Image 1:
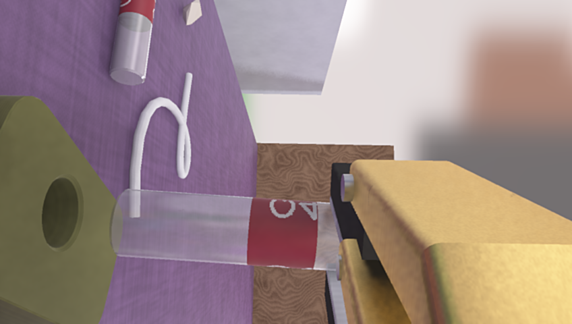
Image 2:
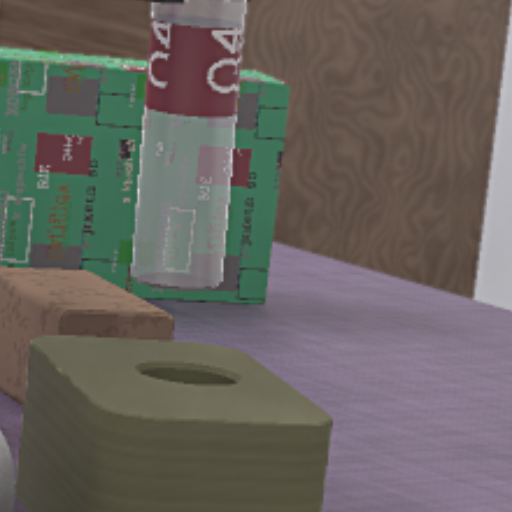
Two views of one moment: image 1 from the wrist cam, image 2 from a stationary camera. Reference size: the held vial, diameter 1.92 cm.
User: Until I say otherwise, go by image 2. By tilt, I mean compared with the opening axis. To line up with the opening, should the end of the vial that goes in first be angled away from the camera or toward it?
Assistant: toward
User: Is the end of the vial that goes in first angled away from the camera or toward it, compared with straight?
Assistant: away
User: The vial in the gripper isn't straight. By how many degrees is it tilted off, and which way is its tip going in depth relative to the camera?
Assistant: 3°, tip away from the camera
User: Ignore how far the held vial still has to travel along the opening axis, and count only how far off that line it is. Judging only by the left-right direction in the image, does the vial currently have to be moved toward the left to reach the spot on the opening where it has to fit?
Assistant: No
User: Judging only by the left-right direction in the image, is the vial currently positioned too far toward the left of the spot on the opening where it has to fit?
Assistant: Yes
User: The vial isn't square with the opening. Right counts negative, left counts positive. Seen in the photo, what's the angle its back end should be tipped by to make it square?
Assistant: -2°
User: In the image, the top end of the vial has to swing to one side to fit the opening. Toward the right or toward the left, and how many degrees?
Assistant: Toward the right, 2°
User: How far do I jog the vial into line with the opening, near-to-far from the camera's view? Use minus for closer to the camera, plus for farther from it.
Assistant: -2 mm
